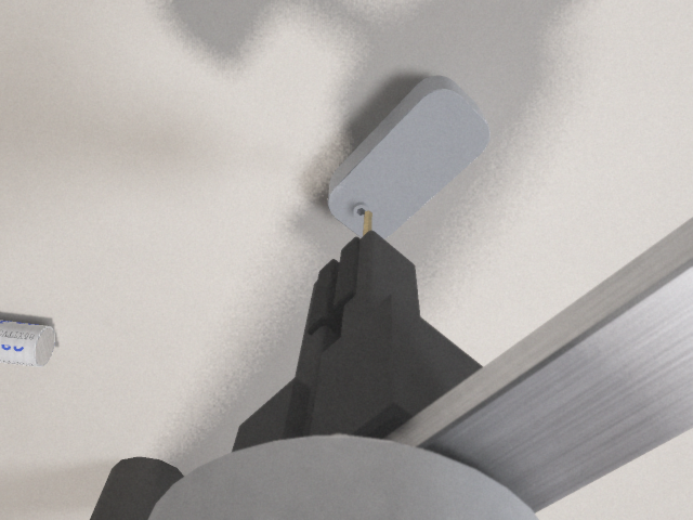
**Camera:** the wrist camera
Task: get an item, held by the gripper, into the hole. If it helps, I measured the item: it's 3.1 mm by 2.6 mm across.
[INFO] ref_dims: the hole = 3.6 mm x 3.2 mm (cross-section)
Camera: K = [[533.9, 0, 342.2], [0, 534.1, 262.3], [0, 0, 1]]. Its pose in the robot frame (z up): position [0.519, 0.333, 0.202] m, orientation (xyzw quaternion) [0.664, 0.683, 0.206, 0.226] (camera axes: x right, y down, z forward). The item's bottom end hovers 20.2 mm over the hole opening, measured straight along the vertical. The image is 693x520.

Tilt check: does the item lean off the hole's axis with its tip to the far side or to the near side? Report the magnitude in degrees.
Far side, 6°

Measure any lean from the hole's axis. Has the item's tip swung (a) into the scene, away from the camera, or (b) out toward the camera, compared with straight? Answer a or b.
a

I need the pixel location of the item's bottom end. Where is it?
(368, 214)

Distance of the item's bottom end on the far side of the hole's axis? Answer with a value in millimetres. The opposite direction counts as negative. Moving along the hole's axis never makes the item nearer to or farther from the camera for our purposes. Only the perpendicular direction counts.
-11

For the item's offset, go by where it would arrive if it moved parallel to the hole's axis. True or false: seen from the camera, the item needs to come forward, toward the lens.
False

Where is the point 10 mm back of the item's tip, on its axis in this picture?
(367, 226)

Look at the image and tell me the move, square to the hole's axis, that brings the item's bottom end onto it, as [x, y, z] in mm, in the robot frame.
[10.9, -2.2, 0.0]

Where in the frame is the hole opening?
(361, 211)

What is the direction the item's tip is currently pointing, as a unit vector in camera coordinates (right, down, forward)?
[0.06, -0.50, 0.86]

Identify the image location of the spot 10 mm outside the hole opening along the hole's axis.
(361, 225)

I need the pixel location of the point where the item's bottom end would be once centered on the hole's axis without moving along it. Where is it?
(360, 239)

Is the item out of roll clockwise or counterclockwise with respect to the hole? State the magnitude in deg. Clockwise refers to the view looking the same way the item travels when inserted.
Hard to tell from this view: probably between 17° clockwise and 21° counterclockwise. I'd look again from closer, or from another side.

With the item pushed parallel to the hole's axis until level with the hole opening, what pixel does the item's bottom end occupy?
(368, 187)

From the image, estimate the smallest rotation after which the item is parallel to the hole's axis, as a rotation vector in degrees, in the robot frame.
[-2, 5, 0]

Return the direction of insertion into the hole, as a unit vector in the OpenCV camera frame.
[0.03, -0.58, 0.81]

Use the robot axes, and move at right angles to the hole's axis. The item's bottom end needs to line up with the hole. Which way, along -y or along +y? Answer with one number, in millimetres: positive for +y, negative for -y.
-2

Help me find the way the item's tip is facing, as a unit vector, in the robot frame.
[0.10, 0.03, -0.99]

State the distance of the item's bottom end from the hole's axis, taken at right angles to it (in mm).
11 mm
